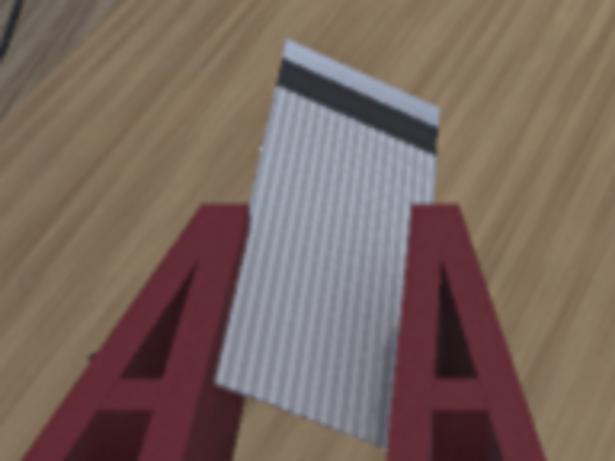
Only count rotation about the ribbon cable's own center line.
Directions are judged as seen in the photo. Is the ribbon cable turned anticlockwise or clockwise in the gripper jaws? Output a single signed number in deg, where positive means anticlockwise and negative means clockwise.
-30

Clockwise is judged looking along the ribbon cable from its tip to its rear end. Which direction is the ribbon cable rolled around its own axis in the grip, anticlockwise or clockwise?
Anticlockwise

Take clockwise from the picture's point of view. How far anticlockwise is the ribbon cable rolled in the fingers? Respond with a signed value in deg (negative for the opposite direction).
-30
